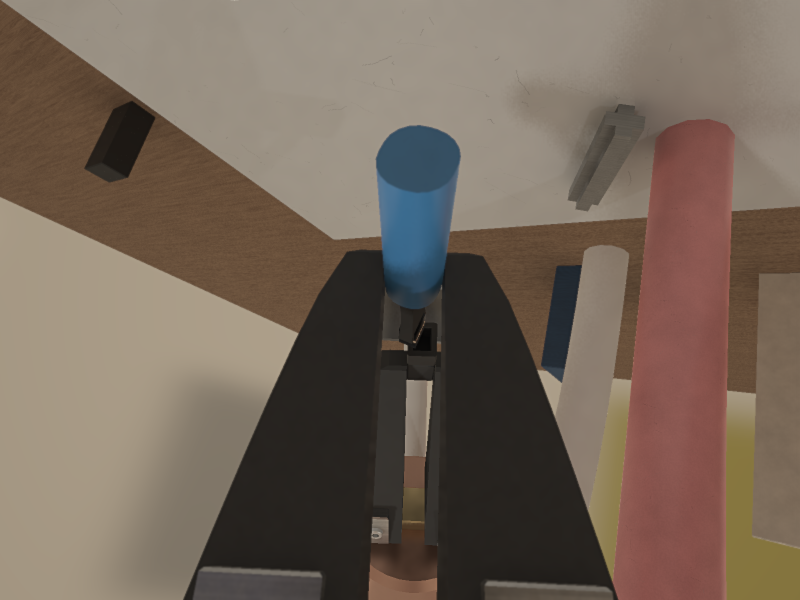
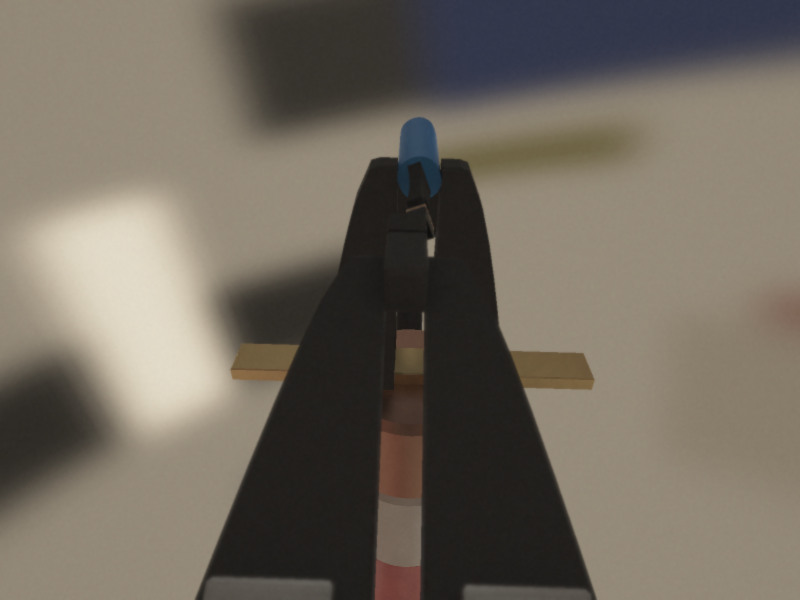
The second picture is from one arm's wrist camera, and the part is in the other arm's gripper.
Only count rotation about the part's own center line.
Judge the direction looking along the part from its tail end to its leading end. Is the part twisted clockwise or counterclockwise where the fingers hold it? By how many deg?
clockwise, 21°
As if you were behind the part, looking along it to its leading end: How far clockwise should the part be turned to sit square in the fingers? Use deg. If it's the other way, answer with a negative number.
-21
